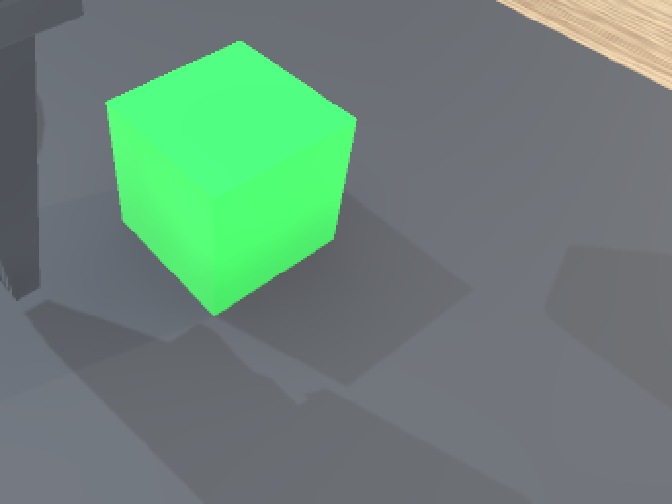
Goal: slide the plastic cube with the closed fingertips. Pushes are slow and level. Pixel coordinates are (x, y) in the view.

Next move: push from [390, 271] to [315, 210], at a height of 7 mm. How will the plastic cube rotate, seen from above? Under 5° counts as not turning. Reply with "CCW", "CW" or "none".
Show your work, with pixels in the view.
In the view, it goes mostly left.
The center of mass is at [227, 175]. Projected to the push's height, it's at [226, 215].
The push's line passes above the center of mass.
Pushing left, above the center of mass, turns it counterclockwise.
Answer: CCW
